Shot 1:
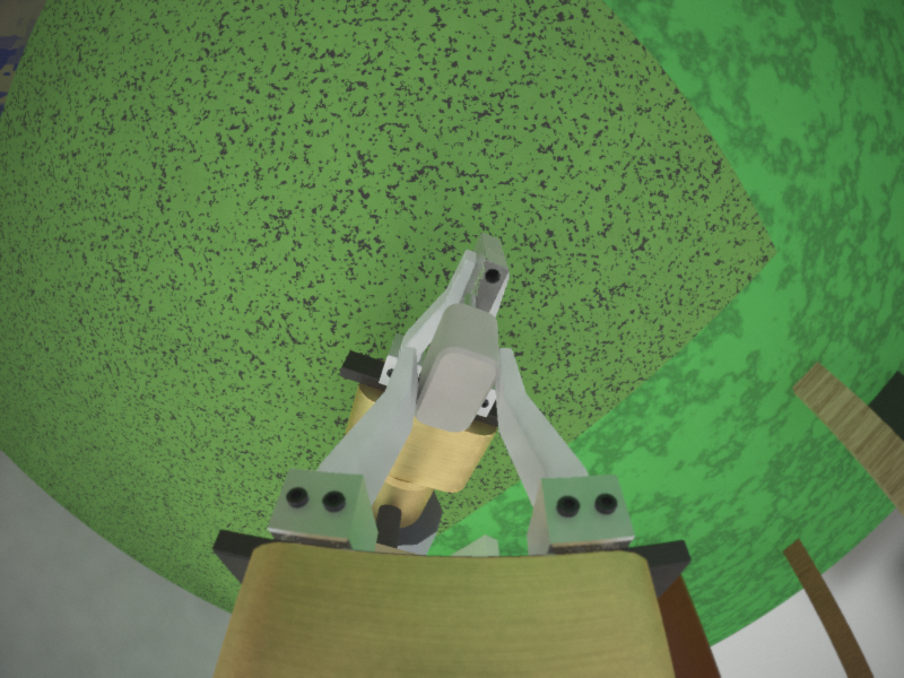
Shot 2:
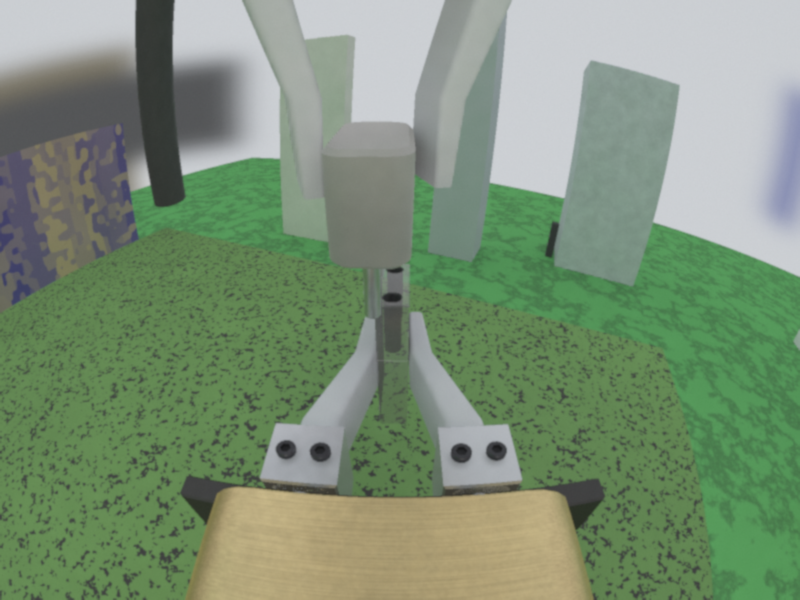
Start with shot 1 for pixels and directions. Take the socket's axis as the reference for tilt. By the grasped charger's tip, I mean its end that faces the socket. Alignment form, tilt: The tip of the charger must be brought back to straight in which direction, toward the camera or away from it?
The tip must be brought back 7° away from the camera.
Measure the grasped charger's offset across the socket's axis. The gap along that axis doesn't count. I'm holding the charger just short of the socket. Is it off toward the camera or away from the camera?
It's off away from the camera.
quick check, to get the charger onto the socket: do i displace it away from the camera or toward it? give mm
toward the camera, 7.5 mm
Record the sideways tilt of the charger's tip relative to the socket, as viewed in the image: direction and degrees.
Right, 2°
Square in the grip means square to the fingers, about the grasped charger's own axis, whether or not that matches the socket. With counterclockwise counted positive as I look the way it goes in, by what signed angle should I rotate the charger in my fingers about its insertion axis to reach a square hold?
21°
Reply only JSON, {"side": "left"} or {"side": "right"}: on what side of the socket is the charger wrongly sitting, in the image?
{"side": "left"}
